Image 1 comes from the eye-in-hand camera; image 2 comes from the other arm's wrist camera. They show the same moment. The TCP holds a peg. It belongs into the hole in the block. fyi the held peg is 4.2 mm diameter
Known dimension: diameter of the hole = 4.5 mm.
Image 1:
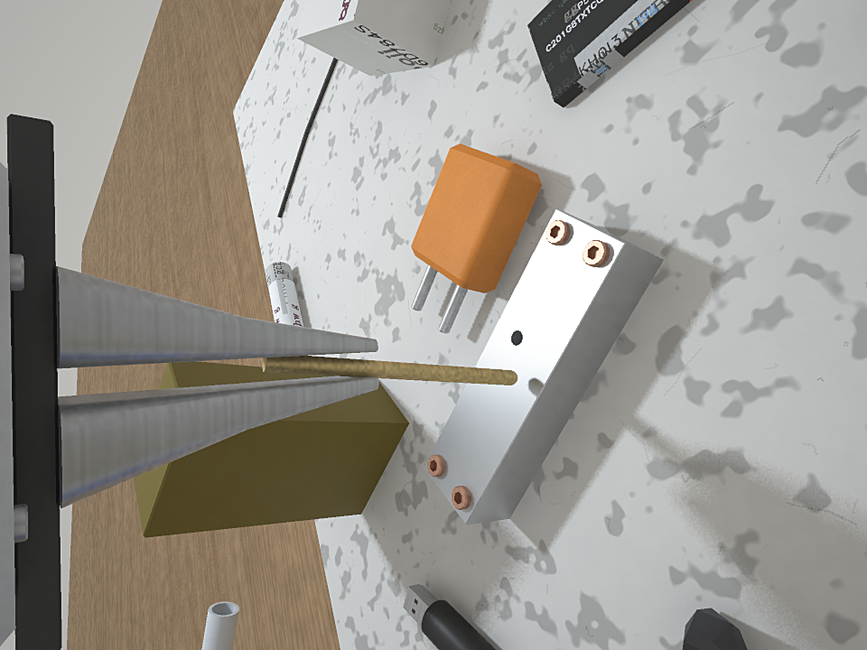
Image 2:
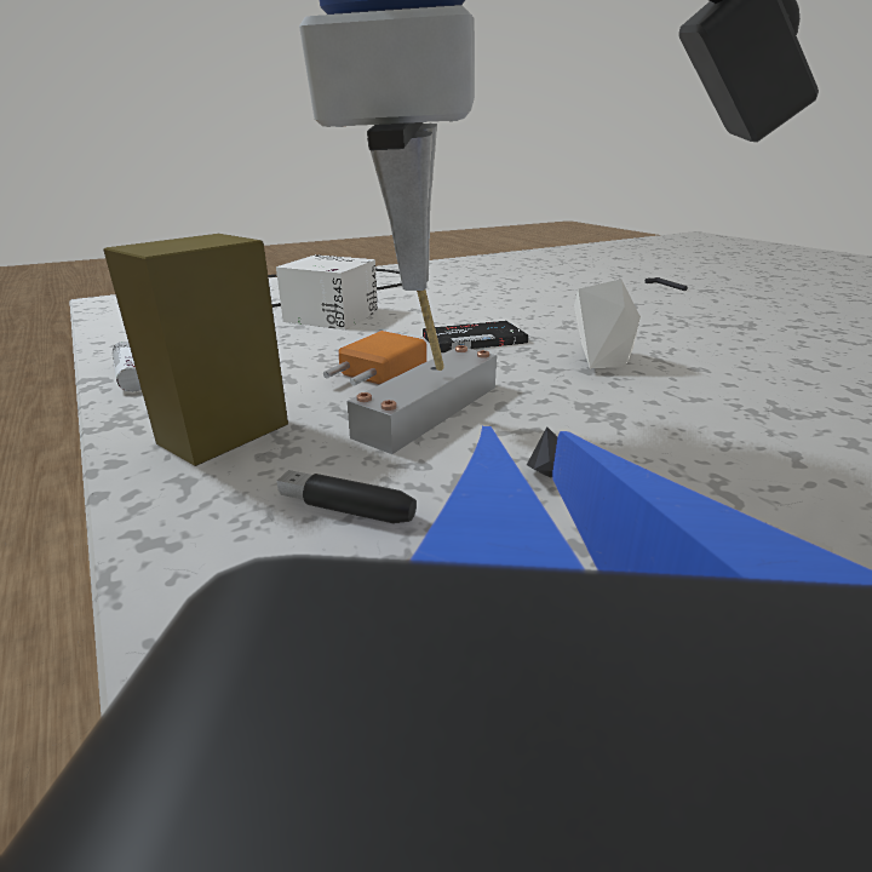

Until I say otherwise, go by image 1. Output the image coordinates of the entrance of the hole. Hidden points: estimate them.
[516, 337]
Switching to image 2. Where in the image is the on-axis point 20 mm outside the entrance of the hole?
[434, 330]
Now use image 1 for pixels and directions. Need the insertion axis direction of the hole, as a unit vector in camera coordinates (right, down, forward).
[0.75, 0.13, 0.64]
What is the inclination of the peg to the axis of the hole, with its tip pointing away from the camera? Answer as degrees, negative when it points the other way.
-13
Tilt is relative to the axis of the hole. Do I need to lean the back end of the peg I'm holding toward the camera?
Yes.
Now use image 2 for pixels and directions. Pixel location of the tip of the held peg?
[440, 370]
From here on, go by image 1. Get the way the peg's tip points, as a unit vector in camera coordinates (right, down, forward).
[0.89, 0.10, 0.45]
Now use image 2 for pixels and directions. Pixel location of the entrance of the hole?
[434, 368]
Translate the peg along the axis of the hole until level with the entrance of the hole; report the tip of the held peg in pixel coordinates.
[440, 377]
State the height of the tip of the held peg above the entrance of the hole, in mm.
4
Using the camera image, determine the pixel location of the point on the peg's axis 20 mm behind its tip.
[431, 331]
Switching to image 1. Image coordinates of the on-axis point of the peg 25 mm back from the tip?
[434, 373]
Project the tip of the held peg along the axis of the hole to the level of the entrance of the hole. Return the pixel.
[524, 379]
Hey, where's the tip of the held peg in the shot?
[516, 378]
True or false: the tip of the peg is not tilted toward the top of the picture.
False
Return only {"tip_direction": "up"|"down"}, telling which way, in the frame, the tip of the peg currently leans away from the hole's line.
{"tip_direction": "up"}
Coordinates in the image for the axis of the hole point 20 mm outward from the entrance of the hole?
[466, 328]
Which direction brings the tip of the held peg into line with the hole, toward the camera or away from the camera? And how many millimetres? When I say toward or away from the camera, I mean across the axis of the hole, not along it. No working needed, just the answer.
5 mm away
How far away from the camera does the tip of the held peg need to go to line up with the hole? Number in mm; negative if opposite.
5
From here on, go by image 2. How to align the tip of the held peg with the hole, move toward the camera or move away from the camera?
Away
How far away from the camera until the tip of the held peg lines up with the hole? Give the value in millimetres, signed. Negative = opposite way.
12
